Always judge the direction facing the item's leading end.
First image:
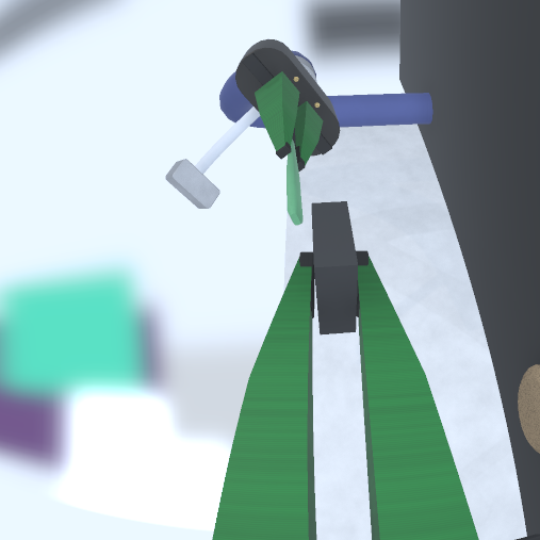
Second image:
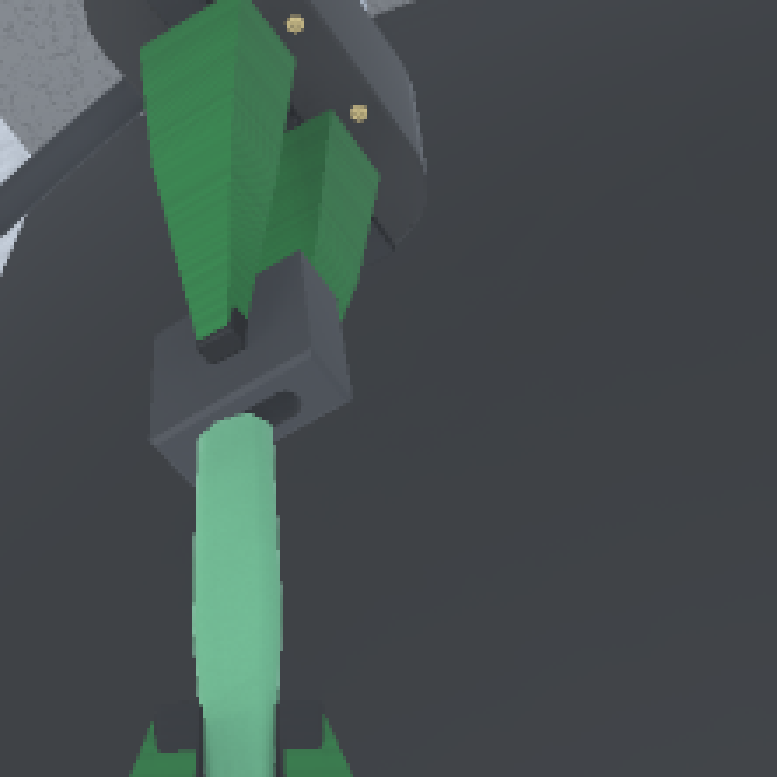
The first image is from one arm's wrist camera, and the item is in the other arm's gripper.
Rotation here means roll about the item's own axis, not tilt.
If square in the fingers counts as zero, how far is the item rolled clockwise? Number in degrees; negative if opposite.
17.3
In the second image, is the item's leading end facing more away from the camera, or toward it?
Away
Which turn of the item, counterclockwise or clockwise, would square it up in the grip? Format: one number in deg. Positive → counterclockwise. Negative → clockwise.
17.3
